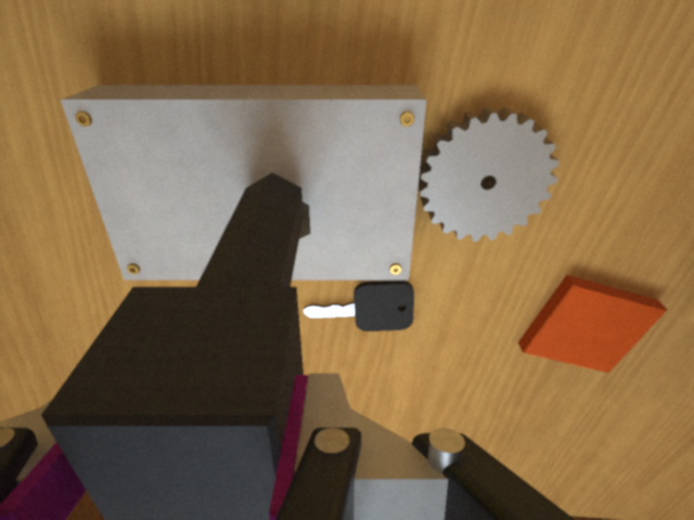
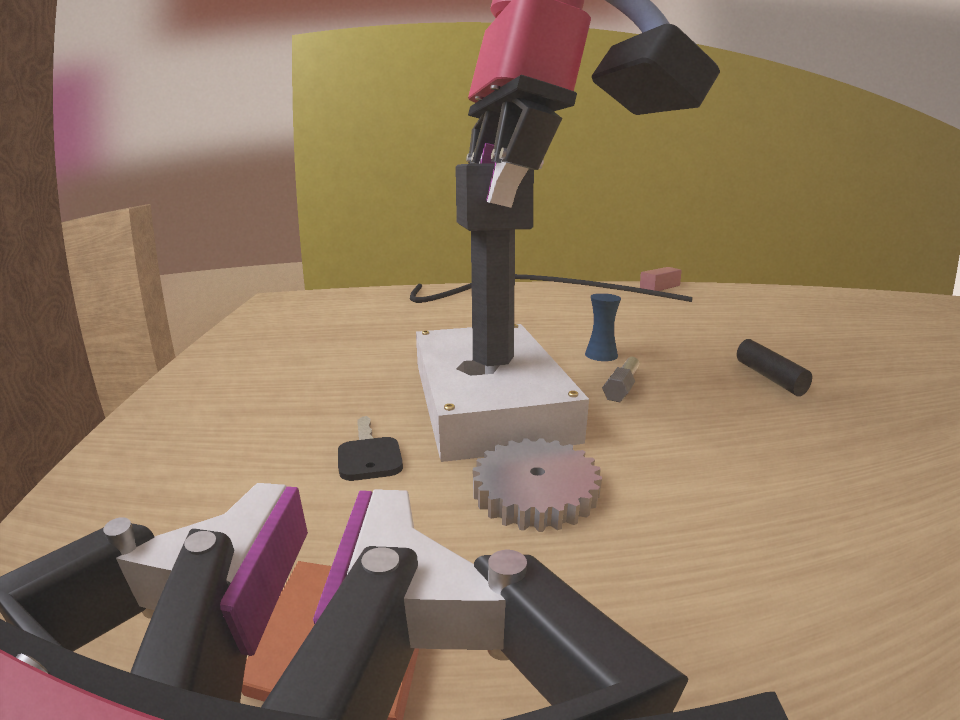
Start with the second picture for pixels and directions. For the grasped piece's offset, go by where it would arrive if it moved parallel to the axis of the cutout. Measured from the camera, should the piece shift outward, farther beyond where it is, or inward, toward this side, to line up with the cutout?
Inward
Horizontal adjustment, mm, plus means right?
-7.8 mm
